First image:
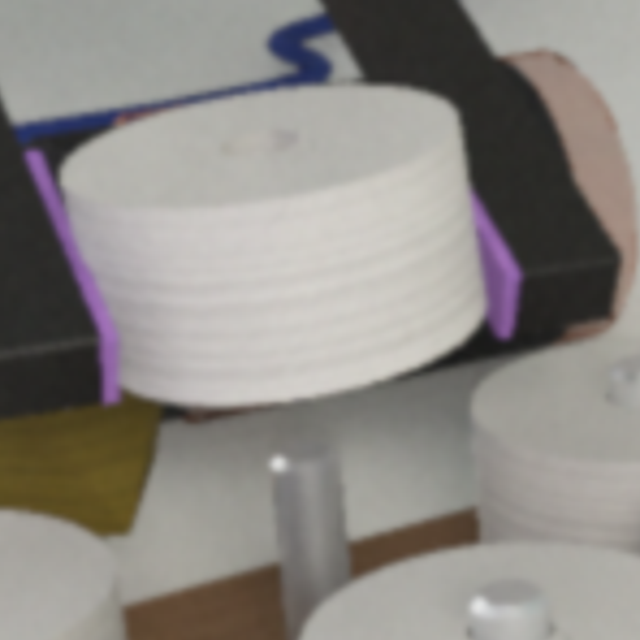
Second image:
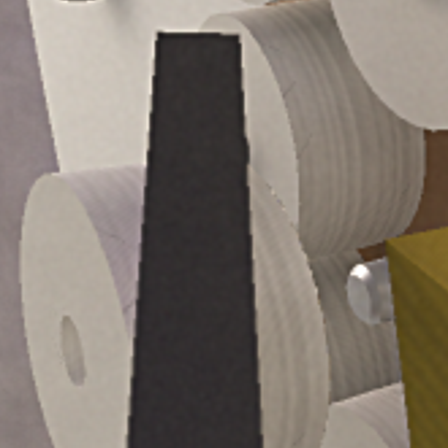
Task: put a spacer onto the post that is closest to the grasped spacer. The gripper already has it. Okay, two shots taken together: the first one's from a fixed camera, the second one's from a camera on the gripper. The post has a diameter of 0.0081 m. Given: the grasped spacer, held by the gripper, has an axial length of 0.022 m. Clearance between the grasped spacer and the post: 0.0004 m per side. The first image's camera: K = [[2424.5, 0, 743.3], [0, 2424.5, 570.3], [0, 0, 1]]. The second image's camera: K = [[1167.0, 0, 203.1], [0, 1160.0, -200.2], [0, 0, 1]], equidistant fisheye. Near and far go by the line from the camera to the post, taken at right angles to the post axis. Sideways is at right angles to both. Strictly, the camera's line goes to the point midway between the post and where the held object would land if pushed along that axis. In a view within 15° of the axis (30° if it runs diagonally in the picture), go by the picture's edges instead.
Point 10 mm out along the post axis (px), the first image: (295, 369)
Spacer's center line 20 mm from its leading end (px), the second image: (86, 349)
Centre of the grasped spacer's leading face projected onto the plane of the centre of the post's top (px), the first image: (309, 455)
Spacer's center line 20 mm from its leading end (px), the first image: (263, 157)
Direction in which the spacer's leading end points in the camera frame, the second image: [0.91, 0.00, 0.41]
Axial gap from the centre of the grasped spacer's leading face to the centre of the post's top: 15.2 mm
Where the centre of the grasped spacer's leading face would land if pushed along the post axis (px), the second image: (352, 291)
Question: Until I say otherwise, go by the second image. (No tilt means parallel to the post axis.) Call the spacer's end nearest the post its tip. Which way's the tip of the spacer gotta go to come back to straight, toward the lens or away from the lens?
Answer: Toward
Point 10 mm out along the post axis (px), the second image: (287, 317)
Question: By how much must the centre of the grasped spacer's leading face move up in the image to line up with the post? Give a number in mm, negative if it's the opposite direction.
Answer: -1.0
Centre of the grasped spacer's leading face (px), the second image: (242, 321)
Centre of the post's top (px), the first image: (303, 451)
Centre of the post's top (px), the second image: (358, 297)
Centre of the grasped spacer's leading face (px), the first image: (296, 329)
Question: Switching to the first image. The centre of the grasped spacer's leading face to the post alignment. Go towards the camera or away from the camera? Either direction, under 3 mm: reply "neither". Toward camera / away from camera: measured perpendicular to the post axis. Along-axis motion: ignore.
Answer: neither
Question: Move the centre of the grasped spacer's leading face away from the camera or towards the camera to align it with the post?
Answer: Away
